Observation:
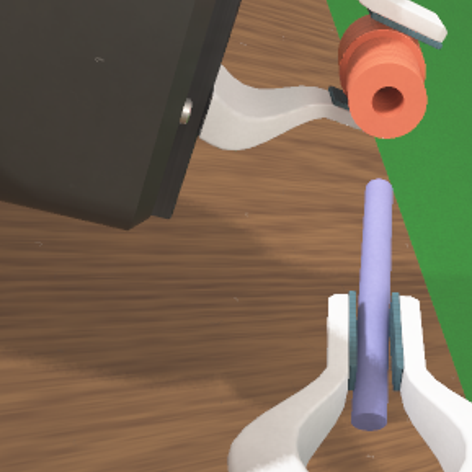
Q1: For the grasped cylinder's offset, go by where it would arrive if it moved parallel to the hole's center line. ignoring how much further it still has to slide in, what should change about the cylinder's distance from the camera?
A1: make it closer

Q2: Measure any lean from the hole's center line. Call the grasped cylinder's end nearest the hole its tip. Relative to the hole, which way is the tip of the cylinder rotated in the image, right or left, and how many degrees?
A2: Right, 7 degrees

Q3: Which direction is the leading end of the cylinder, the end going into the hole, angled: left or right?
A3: right

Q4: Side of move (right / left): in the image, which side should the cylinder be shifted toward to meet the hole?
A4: Right

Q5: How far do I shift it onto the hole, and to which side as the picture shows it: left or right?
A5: 5.0 mm to the right

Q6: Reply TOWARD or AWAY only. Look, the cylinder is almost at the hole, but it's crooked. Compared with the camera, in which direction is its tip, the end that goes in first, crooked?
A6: TOWARD

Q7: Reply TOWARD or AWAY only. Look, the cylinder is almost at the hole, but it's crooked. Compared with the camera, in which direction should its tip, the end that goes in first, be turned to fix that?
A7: AWAY
